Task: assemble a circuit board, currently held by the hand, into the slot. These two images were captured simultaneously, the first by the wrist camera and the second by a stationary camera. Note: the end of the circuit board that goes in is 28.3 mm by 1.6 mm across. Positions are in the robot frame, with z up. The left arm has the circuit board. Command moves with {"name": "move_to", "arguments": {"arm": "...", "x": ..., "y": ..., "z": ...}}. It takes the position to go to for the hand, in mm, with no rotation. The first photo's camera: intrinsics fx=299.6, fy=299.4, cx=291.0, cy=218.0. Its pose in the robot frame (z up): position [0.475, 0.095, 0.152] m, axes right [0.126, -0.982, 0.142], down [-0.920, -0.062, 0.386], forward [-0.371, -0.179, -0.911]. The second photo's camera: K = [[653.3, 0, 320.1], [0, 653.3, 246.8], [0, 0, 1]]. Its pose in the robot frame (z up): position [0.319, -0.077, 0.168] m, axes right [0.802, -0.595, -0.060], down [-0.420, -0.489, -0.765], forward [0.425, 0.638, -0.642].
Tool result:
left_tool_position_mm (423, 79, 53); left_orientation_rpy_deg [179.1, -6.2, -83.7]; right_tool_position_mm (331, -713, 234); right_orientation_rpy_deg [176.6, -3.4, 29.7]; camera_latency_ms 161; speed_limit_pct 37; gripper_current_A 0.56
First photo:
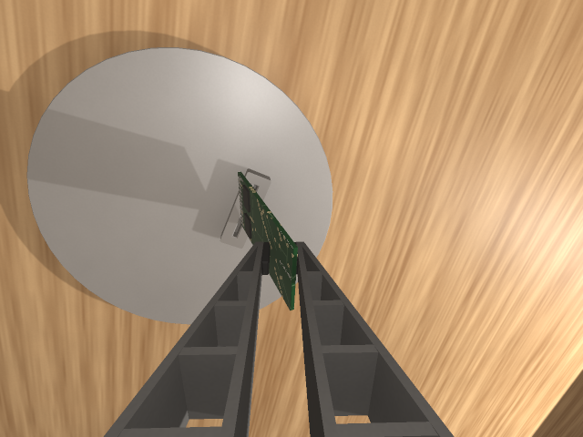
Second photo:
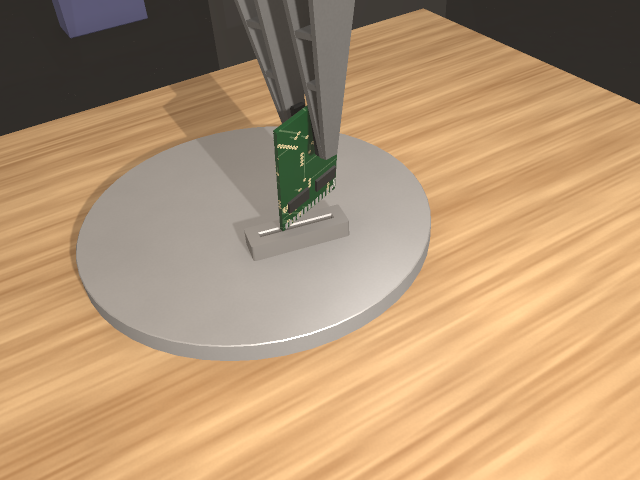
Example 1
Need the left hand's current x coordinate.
423 mm
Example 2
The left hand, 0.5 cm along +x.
{"name": "move_to", "arguments": {"arm": "left", "x": 428, "y": 79, "z": 53}}
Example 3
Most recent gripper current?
0.56 A
